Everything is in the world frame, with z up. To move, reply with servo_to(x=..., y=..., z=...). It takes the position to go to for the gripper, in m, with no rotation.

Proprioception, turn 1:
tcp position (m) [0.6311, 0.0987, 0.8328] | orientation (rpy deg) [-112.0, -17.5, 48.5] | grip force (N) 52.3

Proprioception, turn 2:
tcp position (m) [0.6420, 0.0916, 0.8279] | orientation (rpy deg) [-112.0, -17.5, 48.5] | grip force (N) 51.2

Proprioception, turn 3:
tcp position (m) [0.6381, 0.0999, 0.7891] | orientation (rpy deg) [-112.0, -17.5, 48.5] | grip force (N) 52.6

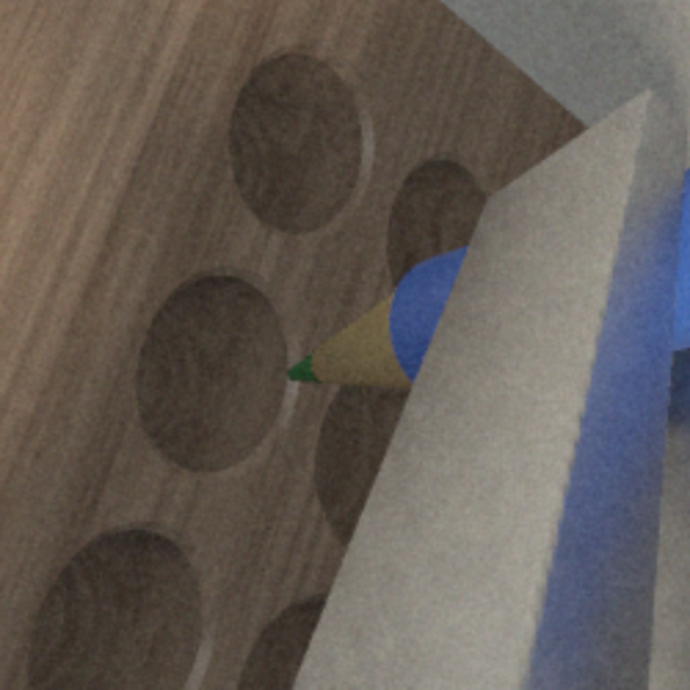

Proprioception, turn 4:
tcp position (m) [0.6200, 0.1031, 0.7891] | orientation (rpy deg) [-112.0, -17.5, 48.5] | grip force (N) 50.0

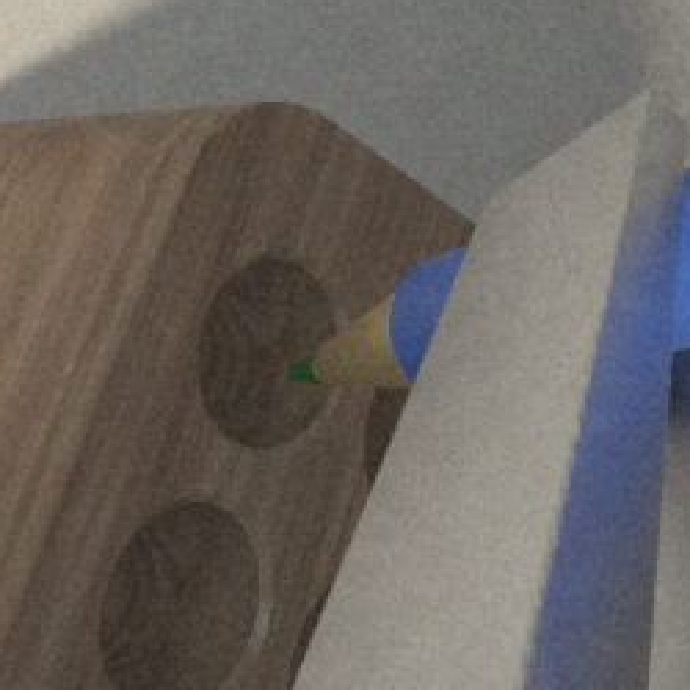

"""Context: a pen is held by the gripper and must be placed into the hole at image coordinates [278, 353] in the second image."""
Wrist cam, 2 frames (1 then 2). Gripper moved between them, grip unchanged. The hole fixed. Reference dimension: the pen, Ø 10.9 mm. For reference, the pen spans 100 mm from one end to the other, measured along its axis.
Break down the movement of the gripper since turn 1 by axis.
[-0.0111, 0.0044, -0.0437]
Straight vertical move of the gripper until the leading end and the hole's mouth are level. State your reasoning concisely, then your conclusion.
Now at [0.6200, 0.1031, 0.7891]
Move by [0.0000, 0.0000, -0.0016]
x: 0.6200 + 0.0000 = 0.6200
y: 0.1031 + 0.0000 = 0.1031
z: 0.7891 - 0.0016 = 0.7875
Answer: servo_to(x=0.6200, y=0.1031, z=0.7875)
